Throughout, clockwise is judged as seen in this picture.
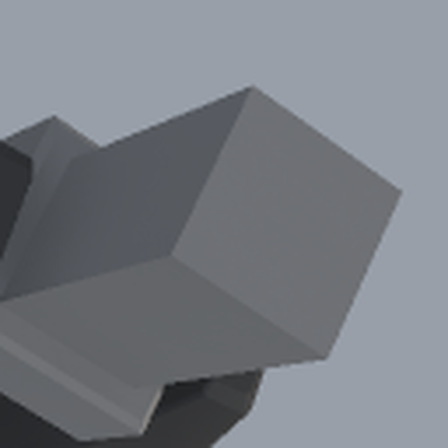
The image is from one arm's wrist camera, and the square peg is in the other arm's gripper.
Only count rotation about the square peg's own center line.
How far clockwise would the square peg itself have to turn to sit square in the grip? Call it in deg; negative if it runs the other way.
-6
